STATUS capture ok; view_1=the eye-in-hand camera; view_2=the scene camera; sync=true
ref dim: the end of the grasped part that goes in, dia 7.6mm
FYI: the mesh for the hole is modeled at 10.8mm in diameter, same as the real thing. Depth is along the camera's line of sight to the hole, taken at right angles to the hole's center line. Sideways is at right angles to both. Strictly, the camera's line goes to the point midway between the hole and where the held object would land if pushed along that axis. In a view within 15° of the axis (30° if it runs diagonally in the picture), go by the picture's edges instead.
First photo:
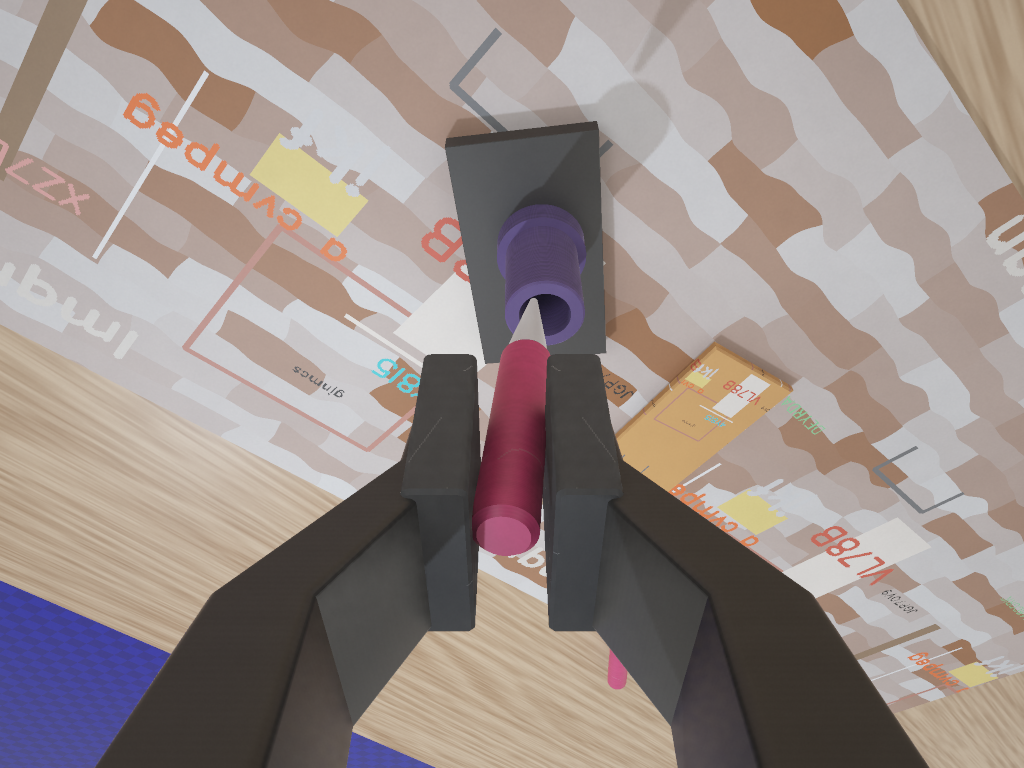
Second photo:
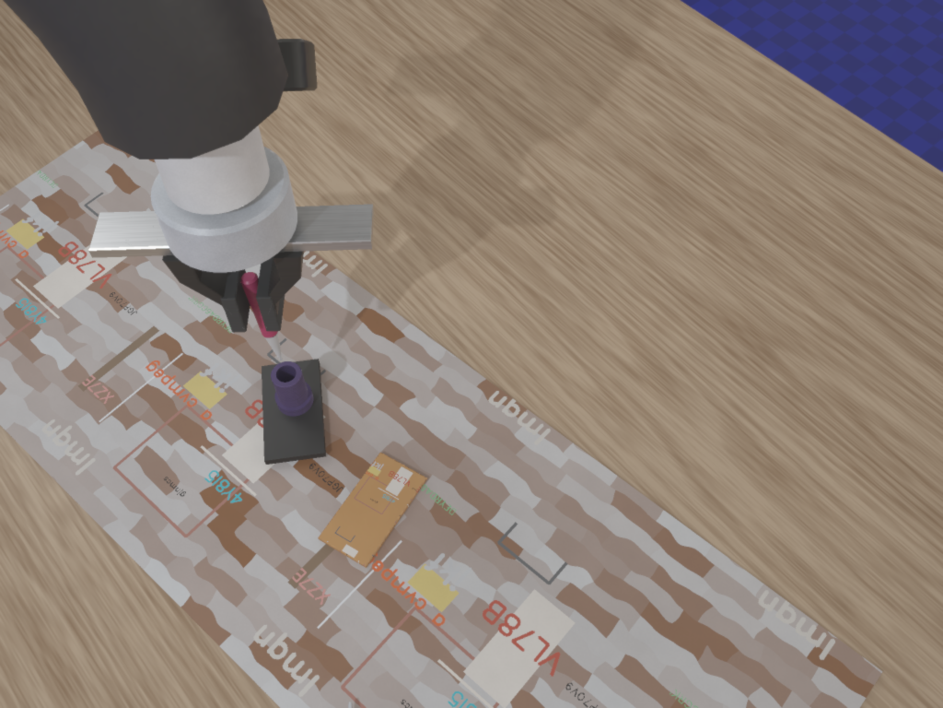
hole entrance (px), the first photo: (544, 315)
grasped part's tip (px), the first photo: (533, 301)
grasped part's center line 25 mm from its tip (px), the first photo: (524, 370)
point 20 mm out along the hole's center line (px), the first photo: (548, 380)
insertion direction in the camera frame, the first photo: [0.00, -0.67, 0.74]
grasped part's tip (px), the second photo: (280, 359)
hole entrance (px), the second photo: (286, 373)
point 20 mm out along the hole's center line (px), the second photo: (279, 353)
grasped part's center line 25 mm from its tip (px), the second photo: (268, 328)
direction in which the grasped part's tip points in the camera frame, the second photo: [0.10, 0.65, 0.76]
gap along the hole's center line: 4.3 mm
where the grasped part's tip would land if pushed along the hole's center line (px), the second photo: (282, 363)
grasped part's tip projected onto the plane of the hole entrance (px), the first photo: (533, 289)

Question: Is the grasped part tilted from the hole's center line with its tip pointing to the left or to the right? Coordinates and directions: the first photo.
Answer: right

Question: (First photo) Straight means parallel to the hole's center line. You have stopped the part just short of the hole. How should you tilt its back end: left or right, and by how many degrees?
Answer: Right, 4.2°

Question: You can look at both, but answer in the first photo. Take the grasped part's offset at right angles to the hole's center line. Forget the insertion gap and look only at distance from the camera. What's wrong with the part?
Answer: Too close to the camera.

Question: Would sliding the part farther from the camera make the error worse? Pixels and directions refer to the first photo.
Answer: No

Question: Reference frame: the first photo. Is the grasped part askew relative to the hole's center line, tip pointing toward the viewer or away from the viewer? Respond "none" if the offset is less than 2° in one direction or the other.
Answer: away

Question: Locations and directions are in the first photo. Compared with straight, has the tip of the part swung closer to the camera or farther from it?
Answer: farther

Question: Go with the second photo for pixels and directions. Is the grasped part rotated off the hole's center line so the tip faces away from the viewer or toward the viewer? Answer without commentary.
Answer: toward
